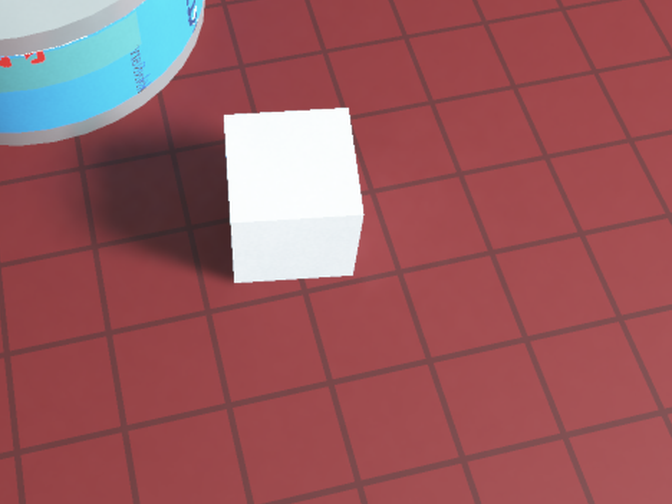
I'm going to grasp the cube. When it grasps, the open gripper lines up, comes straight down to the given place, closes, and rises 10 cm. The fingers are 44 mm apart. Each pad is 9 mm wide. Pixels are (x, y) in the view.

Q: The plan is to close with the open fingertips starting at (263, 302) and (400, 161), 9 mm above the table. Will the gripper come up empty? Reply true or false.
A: true
